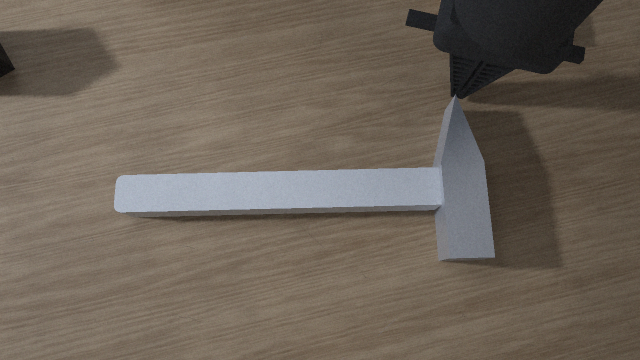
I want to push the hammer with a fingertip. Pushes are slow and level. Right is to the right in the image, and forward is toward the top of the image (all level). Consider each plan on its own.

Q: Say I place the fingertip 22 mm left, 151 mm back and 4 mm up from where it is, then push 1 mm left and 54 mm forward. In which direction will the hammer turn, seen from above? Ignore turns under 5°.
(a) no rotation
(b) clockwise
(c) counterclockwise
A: a

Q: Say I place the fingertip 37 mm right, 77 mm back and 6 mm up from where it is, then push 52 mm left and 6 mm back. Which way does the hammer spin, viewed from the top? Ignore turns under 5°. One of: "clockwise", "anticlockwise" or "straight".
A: straight

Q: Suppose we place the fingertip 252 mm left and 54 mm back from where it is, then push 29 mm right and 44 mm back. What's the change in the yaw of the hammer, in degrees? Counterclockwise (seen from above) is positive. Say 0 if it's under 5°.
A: 10
